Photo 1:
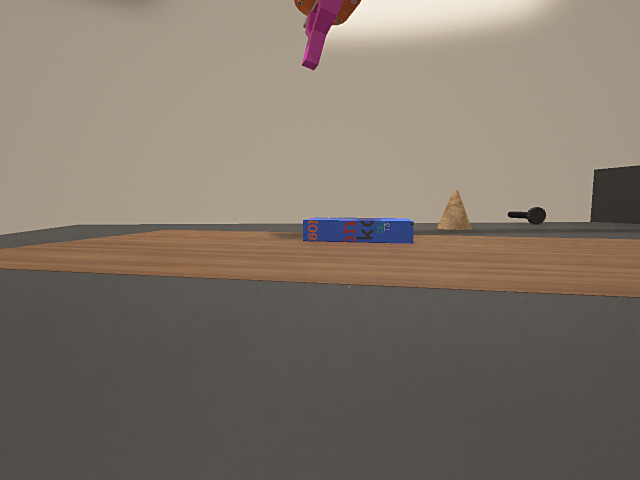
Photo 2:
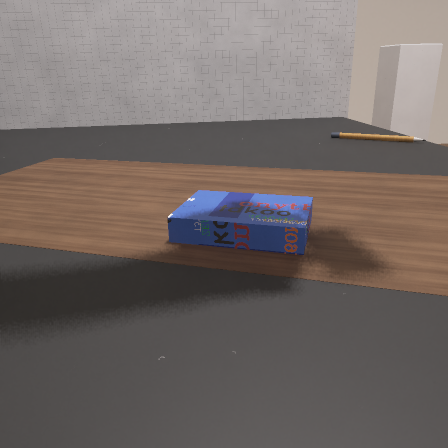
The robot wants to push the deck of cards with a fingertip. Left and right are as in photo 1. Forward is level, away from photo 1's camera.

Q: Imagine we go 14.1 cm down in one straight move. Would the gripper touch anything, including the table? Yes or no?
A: Yes
